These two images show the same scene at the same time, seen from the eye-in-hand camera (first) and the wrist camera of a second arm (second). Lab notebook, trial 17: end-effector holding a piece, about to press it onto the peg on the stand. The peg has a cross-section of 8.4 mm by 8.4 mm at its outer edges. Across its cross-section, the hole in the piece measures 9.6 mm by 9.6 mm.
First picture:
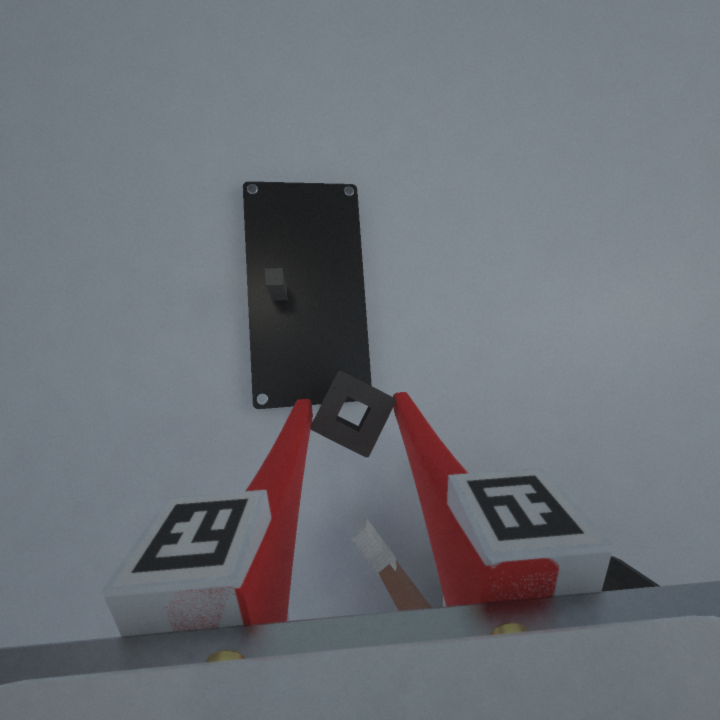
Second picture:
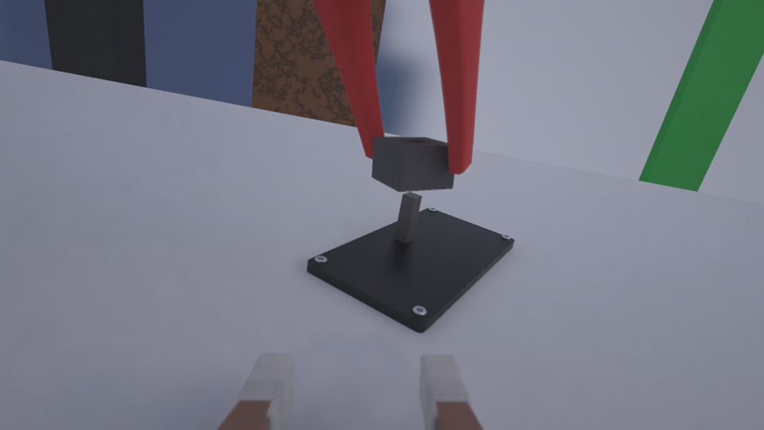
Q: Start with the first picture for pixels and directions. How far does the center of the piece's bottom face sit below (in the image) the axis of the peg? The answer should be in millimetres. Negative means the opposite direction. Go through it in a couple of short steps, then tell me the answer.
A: Leading end at [353, 410], peg at [273, 276]
Gap along the axis ≈ 27.6 mm
Pushed straight on, it lands at [346, 406]
Its miss has a component of 127.9 px down in the image
Scale that way ≈ 2.02 px/mm
Offset = 127.9 / 2.02 = 63.3 mm
Answer: +63.3
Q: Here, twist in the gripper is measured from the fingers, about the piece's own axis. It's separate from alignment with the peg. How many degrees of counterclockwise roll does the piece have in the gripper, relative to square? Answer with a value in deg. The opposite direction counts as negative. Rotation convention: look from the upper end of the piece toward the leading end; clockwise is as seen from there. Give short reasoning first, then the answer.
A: Across its leading end, its midline runs from [327, 397] to [379, 423]
Square in the fingers, that would run from [324, 412] to [381, 407]
So it's rolled about 31° clockwise
Answer: -31
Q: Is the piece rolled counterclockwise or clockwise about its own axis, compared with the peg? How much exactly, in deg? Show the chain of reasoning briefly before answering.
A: Across its leading end, its midline runs from [327, 397] to [379, 423]
Matched to the peg, that would run from [324, 412] to [381, 407]
So it's rolled about 31° clockwise
Answer: clockwise, 31°
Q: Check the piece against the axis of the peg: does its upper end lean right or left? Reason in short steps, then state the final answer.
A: Leading end at [353, 410]
10 mm back along its center line: [353, 412]
If it were straight, that would be at [356, 411]
The difference has a component of 3.2 px left
At about 2.63 px/mm, that's 3.2 / 2.63 = 1.2 mm
Its upper end leans asin(1.2 / 10) = 7° that way, so its leading end points right
Answer: left
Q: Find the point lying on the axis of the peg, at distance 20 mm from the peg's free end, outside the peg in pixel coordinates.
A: [268, 260]
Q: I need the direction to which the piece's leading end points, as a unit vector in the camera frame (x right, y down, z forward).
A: [-0.03, 0.07, 1.00]
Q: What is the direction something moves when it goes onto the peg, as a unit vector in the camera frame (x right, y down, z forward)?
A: [-0.15, 0.08, 0.99]
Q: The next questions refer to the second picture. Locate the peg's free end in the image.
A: [412, 195]
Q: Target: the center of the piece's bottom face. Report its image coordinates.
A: [411, 182]
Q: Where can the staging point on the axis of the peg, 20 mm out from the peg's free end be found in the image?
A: [419, 161]
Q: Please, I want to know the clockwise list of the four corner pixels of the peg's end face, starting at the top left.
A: [402, 194], [409, 191], [422, 196], [415, 198]
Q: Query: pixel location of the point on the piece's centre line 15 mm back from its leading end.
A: [414, 143]
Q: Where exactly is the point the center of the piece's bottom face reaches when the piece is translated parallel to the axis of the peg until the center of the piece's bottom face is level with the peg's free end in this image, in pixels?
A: [398, 246]
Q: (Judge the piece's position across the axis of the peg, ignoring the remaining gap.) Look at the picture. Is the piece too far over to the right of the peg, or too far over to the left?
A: left
